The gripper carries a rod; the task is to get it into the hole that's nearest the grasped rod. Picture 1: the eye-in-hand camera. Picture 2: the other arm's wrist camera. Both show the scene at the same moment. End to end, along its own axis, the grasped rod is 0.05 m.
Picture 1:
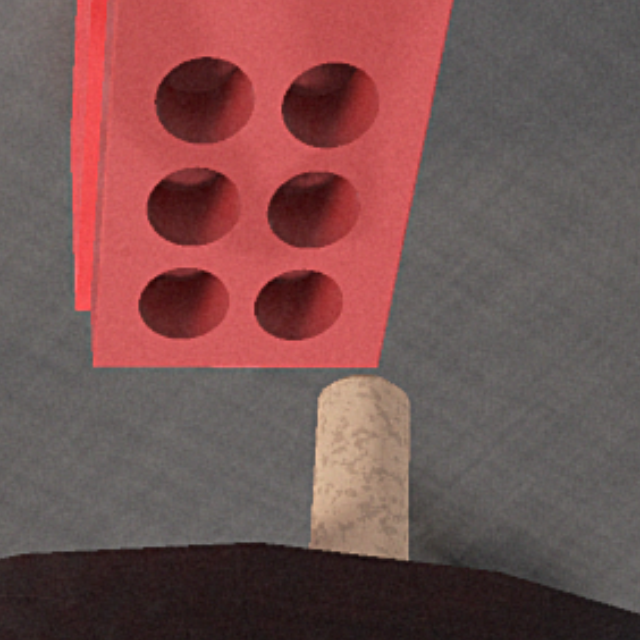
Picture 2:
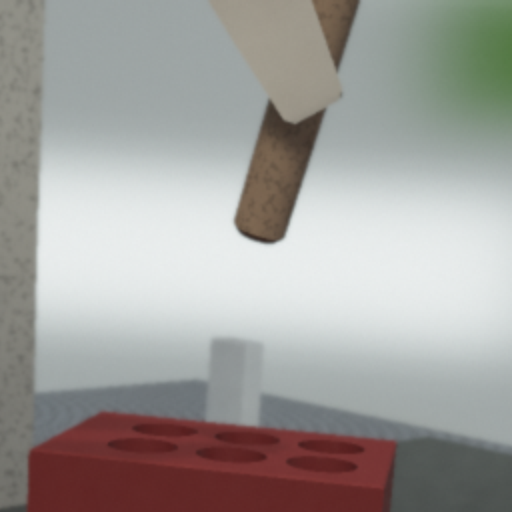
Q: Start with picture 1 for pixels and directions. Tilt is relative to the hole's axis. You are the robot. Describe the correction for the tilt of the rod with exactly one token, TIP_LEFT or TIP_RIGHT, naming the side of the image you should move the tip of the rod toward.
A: TIP_LEFT

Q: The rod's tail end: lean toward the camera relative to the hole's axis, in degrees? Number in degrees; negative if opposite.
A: -10.9
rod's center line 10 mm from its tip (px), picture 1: (361, 470)
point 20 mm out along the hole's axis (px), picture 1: (339, 305)
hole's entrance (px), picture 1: (314, 210)
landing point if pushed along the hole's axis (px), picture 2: (242, 437)
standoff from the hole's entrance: 37 mm
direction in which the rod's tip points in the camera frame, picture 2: [-0.29, 0.86, 0.41]
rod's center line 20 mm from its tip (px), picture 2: (290, 127)
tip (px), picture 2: (256, 237)
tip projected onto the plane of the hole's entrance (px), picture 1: (314, 205)

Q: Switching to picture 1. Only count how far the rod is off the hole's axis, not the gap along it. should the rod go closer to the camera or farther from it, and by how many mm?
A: farther from the camera, 1 mm

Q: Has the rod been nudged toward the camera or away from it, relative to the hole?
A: Toward it
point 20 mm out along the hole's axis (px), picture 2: (254, 330)
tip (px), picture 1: (364, 392)
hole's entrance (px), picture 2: (247, 438)

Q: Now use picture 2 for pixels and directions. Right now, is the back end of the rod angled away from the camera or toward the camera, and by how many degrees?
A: Toward the camera, 12.1 degrees

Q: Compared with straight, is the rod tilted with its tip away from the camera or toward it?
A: It's tilted with its tip away from the camera.
